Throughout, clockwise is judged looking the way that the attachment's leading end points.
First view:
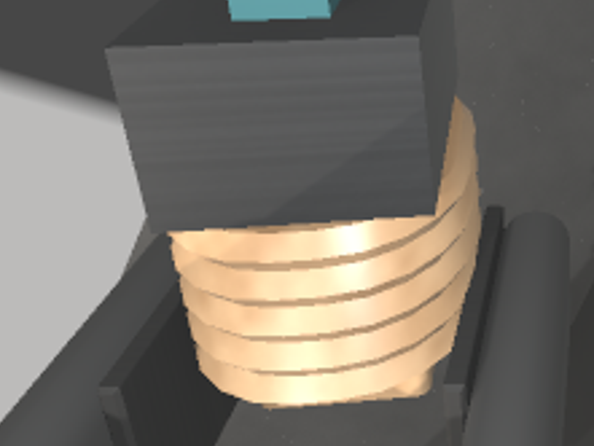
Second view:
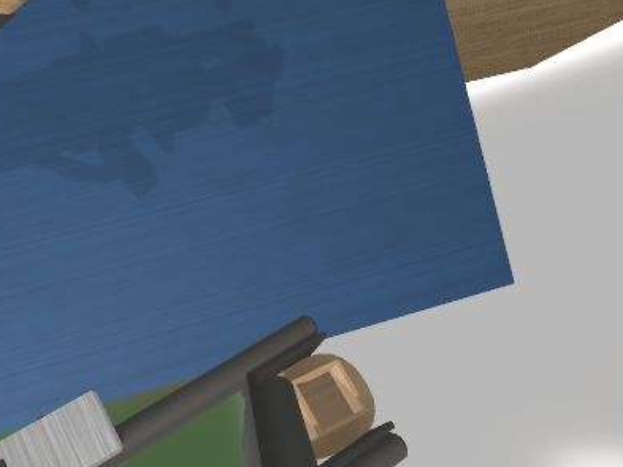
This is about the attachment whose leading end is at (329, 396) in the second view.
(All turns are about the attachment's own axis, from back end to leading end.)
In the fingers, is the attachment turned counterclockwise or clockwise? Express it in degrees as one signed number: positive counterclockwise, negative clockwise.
+6.0
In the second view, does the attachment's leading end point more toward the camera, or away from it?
Toward
